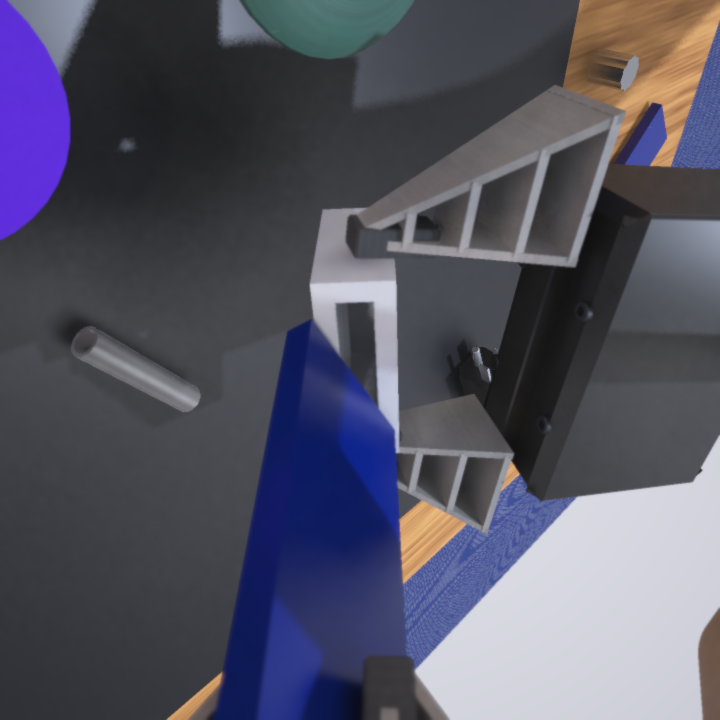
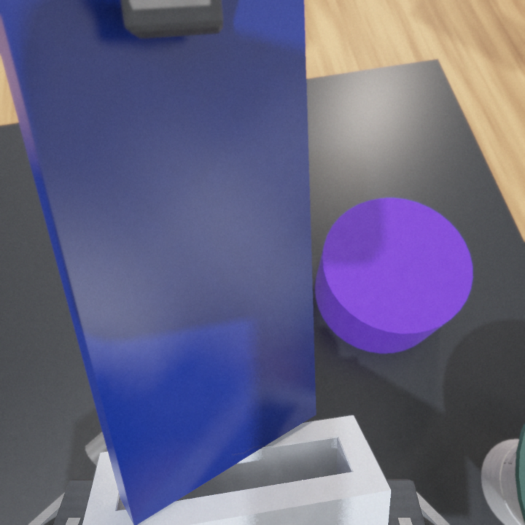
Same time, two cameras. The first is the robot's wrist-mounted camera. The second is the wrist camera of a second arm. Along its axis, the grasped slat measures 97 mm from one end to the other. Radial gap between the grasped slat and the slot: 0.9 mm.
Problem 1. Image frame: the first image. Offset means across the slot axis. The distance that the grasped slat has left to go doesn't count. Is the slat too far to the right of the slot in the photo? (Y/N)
N
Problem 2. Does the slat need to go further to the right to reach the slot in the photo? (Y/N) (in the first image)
Y
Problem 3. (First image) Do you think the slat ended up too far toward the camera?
No
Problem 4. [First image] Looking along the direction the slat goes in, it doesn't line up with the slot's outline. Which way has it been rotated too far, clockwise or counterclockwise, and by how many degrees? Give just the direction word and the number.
counterclockwise 27
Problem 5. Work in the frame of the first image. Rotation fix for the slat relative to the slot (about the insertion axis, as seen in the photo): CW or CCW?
CW
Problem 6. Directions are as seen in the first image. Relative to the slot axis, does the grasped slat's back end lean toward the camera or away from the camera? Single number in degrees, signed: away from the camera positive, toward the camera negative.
+1
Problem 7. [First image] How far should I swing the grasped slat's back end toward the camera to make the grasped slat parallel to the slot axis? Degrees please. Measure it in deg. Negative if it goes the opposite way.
+1
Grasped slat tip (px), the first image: [344, 383]
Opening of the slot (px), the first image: [359, 376]
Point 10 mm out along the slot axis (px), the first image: [358, 404]
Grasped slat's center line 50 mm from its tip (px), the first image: [335, 572]
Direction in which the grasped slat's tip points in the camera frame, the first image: [0.00, -0.60, 0.80]
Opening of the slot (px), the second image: [236, 470]
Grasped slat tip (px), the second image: [227, 453]
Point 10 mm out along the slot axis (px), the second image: [232, 425]
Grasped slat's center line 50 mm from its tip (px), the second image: [191, 178]
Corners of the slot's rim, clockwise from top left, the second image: [123, 469], [337, 436], [352, 471], [116, 509]
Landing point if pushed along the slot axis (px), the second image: [227, 456]
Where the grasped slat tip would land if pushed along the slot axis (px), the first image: [344, 381]
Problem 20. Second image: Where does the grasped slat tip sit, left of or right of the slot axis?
Left
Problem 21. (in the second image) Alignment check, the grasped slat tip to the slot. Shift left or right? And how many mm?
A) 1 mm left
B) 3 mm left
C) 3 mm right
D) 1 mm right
D
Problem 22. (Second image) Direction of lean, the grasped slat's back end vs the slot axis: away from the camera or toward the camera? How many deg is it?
0°
